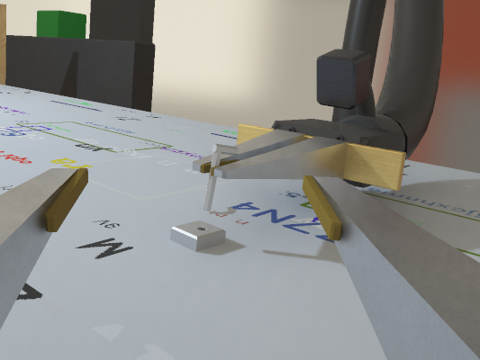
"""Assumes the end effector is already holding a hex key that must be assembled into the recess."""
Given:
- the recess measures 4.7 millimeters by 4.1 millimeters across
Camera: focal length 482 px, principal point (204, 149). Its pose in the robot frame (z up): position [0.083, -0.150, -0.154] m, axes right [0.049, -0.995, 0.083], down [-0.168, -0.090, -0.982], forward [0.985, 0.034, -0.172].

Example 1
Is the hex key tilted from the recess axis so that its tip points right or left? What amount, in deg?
Left, 6°

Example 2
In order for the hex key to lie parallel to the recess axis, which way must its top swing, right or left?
Left

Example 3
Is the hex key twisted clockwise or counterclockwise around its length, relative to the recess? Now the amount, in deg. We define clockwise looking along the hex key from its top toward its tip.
Hard to tell from this view: somewhere between 22° clockwise and 30° counterclockwise. A closer look or another angle would help.

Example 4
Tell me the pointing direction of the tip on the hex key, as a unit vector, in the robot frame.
[-0.11, 0.09, -0.99]

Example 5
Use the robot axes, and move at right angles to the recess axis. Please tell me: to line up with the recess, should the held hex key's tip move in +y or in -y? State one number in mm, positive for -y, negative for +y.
-1

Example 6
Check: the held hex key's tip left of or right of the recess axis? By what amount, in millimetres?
Right, 1 mm

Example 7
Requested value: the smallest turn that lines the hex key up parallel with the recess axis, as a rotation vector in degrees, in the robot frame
[-5, -6, 0]

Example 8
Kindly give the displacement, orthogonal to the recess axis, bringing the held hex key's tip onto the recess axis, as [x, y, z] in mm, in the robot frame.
[0.4, 1.4, 0.0]

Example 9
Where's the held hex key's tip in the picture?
(206, 210)

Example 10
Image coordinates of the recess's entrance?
(202, 228)

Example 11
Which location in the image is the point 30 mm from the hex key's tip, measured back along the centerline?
(217, 150)

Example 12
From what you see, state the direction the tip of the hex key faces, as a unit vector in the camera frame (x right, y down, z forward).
[-0.18, 0.98, 0.07]

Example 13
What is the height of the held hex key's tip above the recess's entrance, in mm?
10 mm

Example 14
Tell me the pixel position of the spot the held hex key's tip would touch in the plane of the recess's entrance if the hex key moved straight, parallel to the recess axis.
(204, 229)

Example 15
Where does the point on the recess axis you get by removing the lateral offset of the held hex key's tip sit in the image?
(203, 209)
